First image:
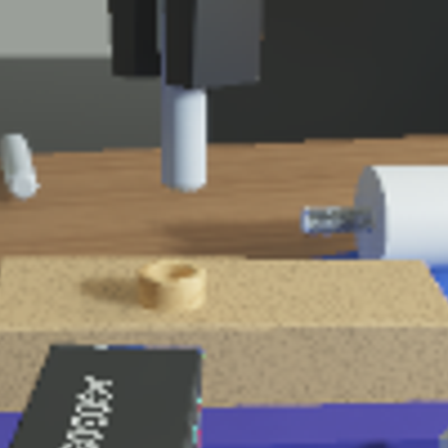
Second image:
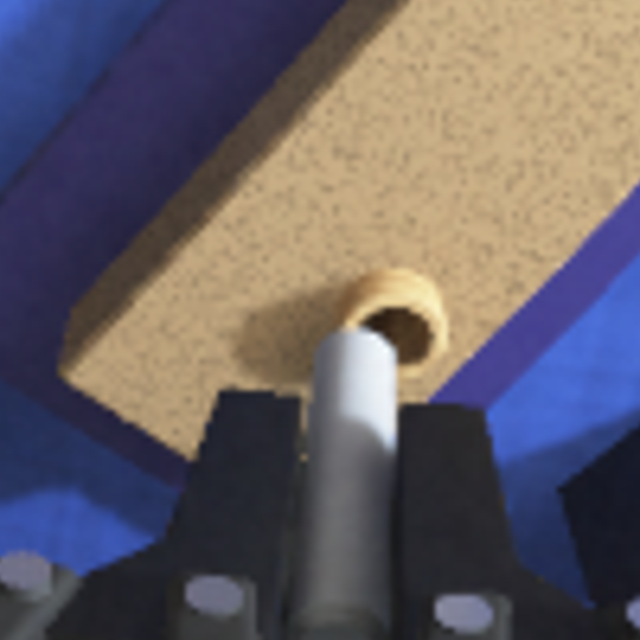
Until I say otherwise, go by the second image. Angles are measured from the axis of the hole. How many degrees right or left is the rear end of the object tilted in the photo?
4.8° left.
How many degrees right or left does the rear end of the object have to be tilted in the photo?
4.8° right.
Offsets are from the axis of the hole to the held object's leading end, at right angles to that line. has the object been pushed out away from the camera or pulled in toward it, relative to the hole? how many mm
pulled in toward the camera, 8.4 mm
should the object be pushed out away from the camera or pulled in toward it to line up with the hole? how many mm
pushed out away from the camera, 8.4 mm
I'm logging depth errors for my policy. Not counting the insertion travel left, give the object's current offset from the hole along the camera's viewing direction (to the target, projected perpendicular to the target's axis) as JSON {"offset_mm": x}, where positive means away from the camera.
{"offset_mm": -8.4}
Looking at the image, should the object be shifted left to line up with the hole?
No
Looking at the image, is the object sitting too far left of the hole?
Yes
